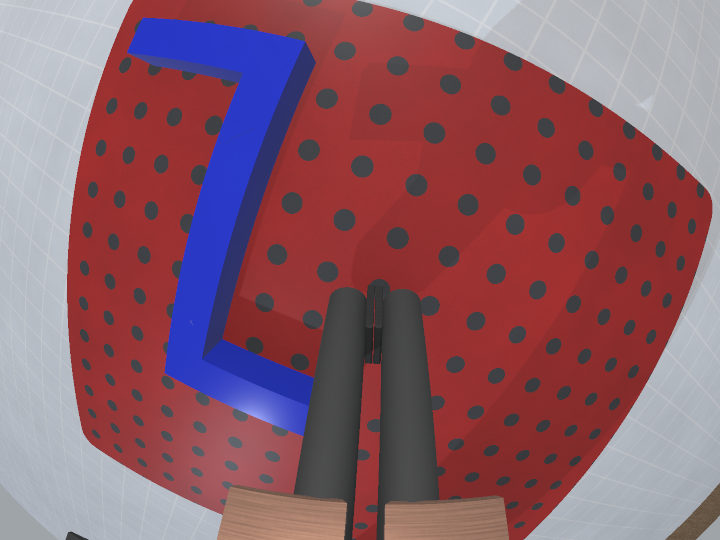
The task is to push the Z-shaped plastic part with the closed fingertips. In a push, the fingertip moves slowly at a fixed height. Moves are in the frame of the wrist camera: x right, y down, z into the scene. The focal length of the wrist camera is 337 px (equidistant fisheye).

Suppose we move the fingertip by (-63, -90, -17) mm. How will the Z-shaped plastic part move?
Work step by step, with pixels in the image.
The push goes from (374, 304) to (195, 47).
In the image, it goes mostly up.
The center of mass is at (224, 222).
The push's line passes right of the center of mass.
Pushing up, right of the center of mass, turns it counterclockwise.
Answer: It slides, and turns counterclockwise by about 30° (seen from above).

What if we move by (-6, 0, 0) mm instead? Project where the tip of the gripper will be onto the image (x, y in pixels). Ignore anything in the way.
(355, 304)

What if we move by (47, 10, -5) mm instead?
(514, 332)
